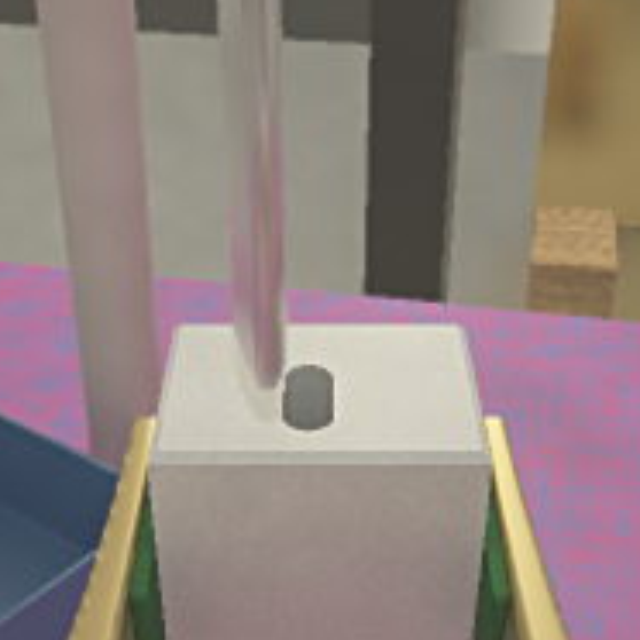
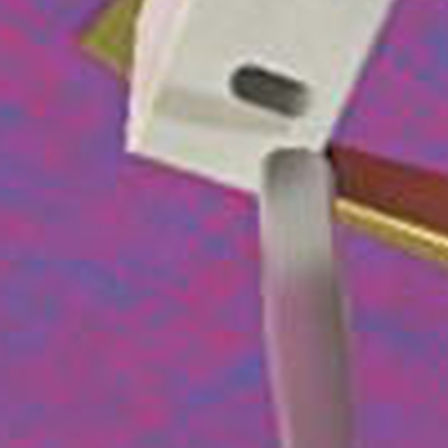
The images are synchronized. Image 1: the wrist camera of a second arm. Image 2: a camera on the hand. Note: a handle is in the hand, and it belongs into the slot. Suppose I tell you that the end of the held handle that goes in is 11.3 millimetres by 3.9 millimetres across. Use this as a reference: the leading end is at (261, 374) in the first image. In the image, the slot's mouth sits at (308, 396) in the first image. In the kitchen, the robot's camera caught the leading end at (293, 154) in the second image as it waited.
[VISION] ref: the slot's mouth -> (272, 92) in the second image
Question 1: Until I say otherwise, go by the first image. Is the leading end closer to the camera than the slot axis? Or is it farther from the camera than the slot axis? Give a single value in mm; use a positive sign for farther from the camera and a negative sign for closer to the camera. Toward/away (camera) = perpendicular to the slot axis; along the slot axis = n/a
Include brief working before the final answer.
The first image: leading end at (261, 374), slot at (308, 396)
The second image: leading end at (293, 154), slot at (272, 92)
Let g be the gap along the axis, d the offset away from the first image's camera, and s the offset to the right in the first image
s ≈ -5.5 mm
In the first image it looks 2.6 mm out along the axis: 0.81 g + 0.59 d + 0.01 s = 2.6
In the second image it looks 2.5 mm across the axis (right is positive): -0.92 d + 0.39 s = 2.5
Solving: g = 7.0 mm, d = -5.0 mm
Answer: -5.0
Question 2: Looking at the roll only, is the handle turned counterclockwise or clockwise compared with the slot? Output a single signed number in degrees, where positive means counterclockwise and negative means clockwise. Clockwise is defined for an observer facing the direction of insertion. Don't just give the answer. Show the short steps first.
Across its leading end, its midline runs from (251, 376) to (271, 372)
Matched to the slot, that would run from (251, 374) to (271, 374)
So it's rolled about 19° counterclockwise
Answer: 19
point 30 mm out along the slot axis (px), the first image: (306, 172)
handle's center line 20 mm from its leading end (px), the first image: (255, 219)
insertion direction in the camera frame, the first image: [0.00, 0.83, 0.55]
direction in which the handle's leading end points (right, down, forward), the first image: [0.00, 0.83, 0.55]
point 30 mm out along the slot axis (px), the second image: (280, 196)
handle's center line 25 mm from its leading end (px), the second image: (301, 246)
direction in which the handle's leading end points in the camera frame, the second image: [-0.10, -0.64, 0.76]
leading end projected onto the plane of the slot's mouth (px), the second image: (291, 131)
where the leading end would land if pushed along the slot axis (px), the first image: (263, 422)
